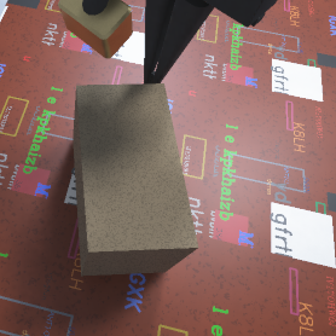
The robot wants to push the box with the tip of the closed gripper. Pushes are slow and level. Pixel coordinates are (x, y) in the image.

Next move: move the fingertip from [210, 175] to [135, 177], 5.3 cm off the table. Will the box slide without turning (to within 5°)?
Yes.
